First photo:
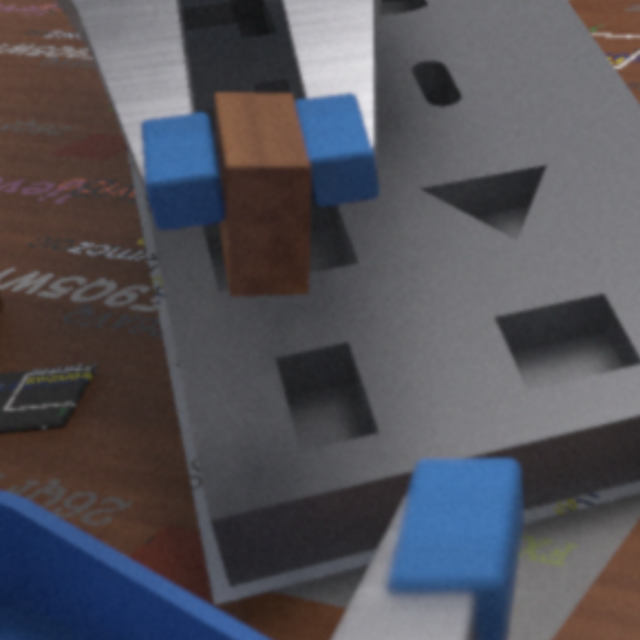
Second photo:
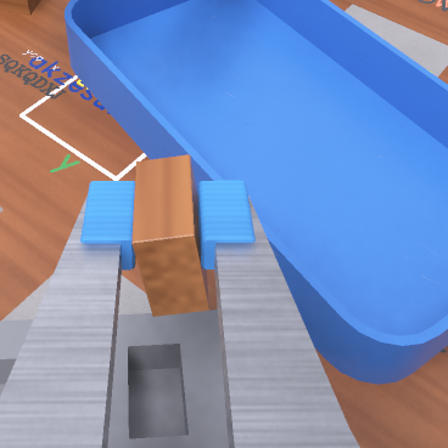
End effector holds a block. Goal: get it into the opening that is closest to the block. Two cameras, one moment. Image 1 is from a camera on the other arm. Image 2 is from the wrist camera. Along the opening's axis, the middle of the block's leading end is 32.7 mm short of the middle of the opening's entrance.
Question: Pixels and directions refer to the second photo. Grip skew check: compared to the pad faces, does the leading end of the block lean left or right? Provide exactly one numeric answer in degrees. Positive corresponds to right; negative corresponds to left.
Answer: 9
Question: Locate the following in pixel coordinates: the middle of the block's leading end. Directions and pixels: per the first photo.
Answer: [262, 255]
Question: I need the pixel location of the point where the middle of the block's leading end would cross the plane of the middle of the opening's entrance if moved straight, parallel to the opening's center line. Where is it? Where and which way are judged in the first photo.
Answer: [297, 416]
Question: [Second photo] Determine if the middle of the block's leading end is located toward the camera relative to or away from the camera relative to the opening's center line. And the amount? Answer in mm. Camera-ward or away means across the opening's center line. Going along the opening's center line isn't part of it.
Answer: away, 4.1 mm
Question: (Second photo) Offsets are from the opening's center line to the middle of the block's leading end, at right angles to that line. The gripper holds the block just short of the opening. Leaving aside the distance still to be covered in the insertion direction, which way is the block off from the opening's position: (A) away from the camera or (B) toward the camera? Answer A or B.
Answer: A
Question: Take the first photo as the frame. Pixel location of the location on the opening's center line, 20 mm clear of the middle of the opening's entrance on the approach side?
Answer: [307, 299]
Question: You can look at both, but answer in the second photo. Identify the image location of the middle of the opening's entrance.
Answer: [156, 387]
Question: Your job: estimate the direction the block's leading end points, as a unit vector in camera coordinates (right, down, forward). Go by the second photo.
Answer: [0.16, 0.78, 0.61]
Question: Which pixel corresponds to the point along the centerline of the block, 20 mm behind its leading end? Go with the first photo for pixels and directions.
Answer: [261, 131]
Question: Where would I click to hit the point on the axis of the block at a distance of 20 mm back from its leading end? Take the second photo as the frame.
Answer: [163, 197]
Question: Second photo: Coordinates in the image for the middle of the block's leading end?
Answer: [180, 269]
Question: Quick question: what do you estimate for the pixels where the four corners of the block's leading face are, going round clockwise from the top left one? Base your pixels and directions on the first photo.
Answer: [218, 217], [291, 216], [309, 295], [229, 297]
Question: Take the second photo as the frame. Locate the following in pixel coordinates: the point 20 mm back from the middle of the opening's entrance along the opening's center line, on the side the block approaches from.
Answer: [155, 328]
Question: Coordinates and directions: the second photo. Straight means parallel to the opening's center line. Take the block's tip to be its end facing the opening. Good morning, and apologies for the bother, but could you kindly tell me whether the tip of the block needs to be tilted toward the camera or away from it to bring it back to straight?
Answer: Toward
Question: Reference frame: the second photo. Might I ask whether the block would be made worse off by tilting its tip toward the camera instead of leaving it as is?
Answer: No
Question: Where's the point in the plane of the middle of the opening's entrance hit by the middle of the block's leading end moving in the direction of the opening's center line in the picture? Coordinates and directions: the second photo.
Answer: [178, 372]
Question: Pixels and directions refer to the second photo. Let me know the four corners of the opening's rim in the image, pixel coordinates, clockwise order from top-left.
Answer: [127, 346], [179, 343], [188, 435], [128, 439]
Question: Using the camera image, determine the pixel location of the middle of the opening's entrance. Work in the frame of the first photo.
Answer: [325, 394]
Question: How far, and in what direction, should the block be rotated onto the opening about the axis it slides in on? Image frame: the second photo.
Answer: 4 degrees counterclockwise
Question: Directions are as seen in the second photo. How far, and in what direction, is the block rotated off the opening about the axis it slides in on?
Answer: 4 degrees clockwise
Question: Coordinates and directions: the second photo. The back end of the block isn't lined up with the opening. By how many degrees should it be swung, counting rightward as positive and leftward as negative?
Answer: +9°
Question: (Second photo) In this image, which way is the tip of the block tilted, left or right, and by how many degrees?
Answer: Right, 9 degrees
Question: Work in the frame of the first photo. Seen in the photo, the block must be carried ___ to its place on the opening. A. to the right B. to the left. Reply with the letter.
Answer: A
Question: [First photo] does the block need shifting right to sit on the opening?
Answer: yes
